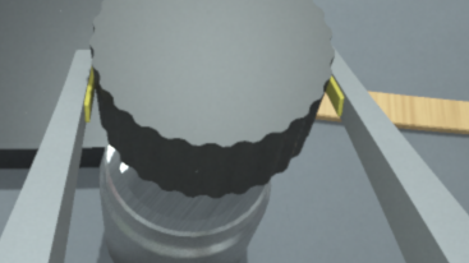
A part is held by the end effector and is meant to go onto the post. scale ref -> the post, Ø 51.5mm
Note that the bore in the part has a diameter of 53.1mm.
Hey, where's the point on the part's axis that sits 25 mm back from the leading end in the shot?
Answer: (212, 43)

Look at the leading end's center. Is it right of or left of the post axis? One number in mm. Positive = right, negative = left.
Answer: 2.0

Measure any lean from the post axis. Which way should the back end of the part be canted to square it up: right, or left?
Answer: It should be canted right.

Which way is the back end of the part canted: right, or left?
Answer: It's canted left.

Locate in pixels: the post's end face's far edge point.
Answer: (201, 90)

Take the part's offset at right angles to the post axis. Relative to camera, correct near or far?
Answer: Near

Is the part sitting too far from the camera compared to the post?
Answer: Yes

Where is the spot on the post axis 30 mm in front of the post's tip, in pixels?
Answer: (197, 106)

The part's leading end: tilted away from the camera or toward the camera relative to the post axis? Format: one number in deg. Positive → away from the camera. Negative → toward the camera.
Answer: 0

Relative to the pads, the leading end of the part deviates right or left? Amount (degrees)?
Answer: 0 degrees

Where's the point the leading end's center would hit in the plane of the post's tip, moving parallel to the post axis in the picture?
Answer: (197, 150)

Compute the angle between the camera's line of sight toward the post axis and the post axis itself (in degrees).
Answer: 27 degrees

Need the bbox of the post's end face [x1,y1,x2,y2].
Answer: [107, 89, 269, 232]

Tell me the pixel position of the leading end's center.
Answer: (206, 100)

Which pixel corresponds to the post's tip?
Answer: (189, 156)

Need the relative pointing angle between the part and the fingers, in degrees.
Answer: 62 degrees

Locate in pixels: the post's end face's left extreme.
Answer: (109, 142)
